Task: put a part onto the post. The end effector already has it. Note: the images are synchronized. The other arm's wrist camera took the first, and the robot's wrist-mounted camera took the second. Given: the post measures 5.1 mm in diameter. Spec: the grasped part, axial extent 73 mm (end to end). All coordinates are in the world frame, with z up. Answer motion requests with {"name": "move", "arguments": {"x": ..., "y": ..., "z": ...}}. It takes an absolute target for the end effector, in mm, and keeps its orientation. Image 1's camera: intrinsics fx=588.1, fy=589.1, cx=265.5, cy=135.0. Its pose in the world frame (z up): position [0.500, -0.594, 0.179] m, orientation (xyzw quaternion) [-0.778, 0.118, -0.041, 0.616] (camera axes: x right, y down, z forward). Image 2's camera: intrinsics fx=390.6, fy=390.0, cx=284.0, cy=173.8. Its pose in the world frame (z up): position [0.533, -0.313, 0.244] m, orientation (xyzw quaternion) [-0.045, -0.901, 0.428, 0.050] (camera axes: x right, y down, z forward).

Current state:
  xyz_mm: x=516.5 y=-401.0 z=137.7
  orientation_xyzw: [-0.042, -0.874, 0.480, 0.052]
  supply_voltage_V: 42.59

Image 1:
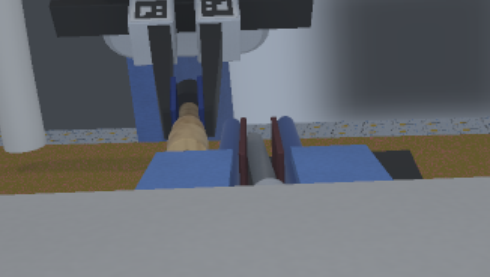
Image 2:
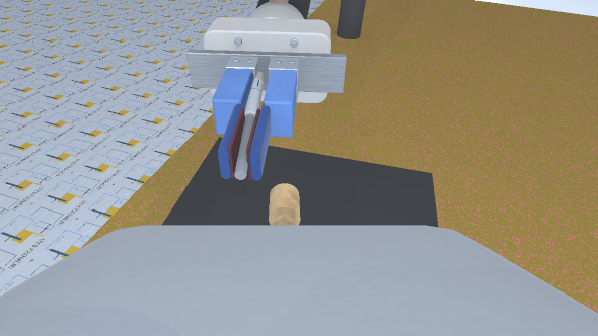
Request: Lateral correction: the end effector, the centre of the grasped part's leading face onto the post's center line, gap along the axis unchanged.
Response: {"name": "move", "arguments": {"x": 535.2, "y": -403.8, "z": 142.4}}
